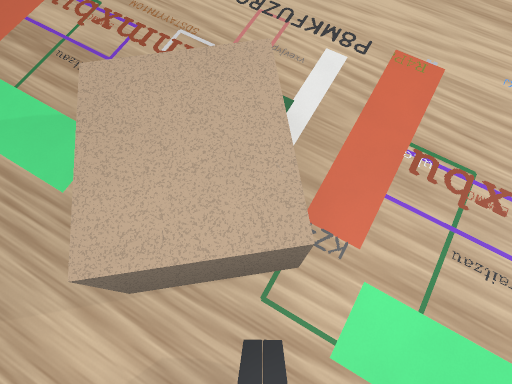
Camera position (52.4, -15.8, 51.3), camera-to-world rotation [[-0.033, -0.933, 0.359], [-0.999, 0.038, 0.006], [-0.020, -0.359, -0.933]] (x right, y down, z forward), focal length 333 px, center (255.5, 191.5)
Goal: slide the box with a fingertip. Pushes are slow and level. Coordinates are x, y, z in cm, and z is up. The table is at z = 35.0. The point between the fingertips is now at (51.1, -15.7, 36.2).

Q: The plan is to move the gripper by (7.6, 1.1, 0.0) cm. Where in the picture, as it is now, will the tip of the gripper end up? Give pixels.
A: (234, 182)

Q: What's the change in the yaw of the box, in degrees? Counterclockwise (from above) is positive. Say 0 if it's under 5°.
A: 15
